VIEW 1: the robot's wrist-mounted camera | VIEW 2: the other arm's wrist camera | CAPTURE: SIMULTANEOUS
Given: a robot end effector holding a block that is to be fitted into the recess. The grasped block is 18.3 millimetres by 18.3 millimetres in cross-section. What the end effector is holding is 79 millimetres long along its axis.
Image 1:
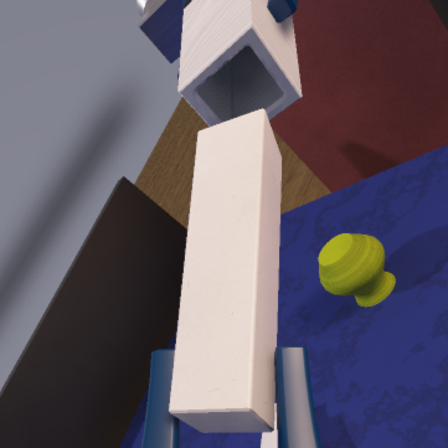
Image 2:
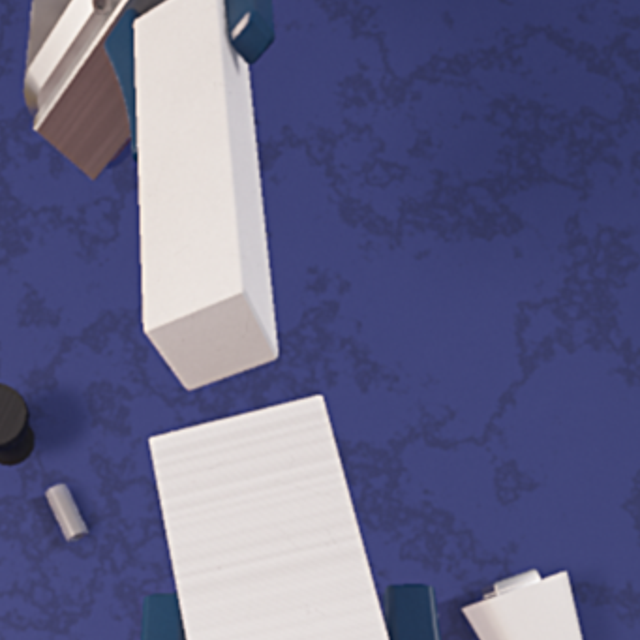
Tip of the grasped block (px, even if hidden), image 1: (240, 145)
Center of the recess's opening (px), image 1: (239, 94)
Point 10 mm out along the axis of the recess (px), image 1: (240, 116)
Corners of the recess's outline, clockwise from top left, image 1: (194, 93), (248, 45), (285, 96), (232, 136)
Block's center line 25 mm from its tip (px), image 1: (235, 220)
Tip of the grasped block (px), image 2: (213, 345)
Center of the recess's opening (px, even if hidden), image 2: (239, 459)
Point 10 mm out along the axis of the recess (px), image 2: (228, 408)
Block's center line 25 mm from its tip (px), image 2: (205, 236)
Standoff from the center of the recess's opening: 22.8 mm
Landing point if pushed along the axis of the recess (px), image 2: (238, 458)
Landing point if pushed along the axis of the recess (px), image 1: (239, 94)
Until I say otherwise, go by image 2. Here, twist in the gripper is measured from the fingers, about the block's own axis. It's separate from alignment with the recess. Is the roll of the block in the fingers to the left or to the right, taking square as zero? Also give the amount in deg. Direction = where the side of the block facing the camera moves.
20° right
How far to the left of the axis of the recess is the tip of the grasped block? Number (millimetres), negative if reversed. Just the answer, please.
+0.1
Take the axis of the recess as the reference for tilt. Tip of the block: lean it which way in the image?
Right
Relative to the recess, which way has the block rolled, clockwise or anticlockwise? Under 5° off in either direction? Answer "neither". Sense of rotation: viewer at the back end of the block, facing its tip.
Clockwise
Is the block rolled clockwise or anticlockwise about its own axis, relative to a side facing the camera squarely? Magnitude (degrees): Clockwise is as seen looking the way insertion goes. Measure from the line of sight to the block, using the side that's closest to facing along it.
20° clockwise
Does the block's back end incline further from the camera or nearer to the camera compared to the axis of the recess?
Further
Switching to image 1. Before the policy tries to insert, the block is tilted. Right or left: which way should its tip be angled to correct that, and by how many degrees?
Left, 4 degrees
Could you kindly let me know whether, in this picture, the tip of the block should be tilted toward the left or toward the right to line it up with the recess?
The tip should be tilted toward the left.
